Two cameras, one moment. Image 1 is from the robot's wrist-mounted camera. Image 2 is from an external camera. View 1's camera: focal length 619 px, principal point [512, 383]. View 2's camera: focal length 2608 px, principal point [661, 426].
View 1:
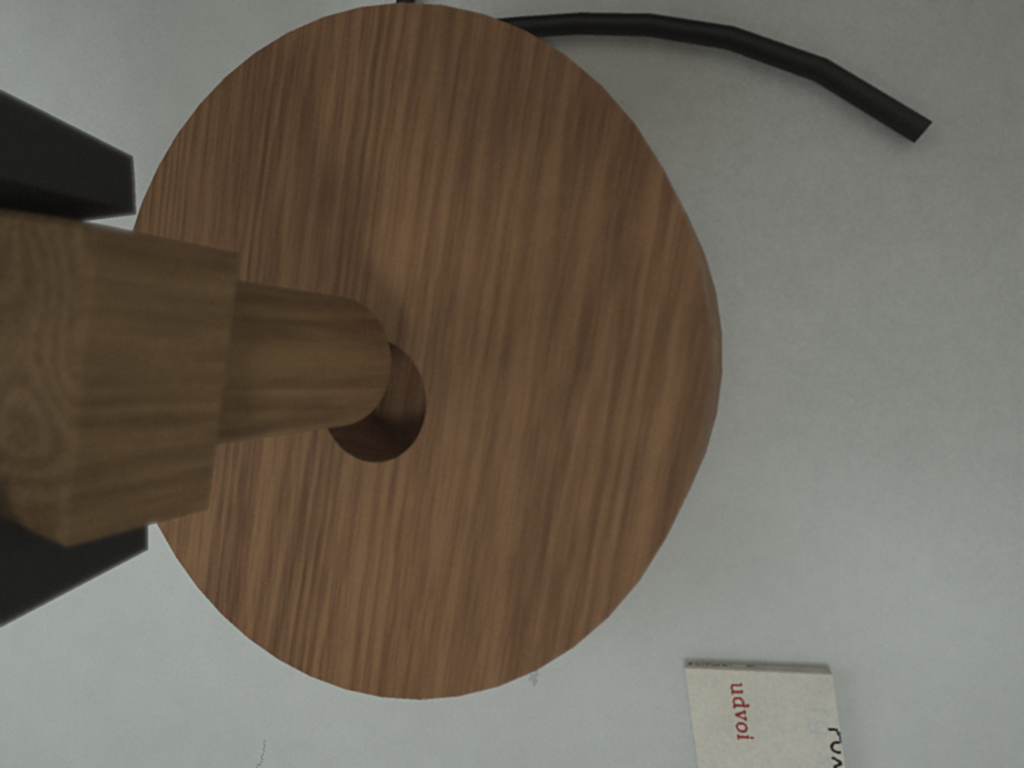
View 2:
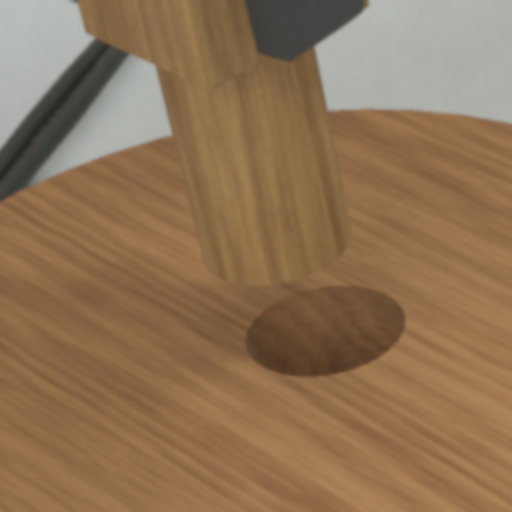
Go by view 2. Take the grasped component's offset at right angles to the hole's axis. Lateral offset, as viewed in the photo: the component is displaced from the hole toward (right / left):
Left

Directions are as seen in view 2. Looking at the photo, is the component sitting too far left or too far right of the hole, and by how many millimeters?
Too far left, 3.6 mm

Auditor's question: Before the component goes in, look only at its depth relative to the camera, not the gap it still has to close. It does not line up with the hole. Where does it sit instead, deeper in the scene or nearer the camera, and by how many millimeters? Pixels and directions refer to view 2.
Deeper in the scene, 5.4 mm

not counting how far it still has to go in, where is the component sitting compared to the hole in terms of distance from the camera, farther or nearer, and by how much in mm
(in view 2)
farther, 5.4 mm

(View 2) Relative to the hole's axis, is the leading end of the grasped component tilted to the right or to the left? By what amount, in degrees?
right, 1.1 degrees
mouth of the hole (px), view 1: [371, 400]
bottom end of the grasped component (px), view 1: [335, 361]
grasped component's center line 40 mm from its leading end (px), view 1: [27, 360]
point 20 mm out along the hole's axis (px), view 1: [282, 412]
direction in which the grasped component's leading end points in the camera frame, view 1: [0.38, -0.03, 0.93]
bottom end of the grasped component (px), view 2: [277, 243]
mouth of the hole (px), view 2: [325, 330]
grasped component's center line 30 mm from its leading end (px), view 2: [228, 24]
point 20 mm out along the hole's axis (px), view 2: [298, 191]
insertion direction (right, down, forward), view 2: [0.08, 0.80, 0.59]
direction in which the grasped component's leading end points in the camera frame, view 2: [0.10, 0.80, 0.59]
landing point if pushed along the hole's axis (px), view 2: [291, 312]
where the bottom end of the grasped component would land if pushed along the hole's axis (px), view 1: [376, 360]

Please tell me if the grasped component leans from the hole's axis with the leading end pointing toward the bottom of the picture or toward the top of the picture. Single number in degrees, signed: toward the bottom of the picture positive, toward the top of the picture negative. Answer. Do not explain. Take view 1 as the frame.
1.1

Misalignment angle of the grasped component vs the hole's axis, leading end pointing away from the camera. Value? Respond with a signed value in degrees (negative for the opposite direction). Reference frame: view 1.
-0.5
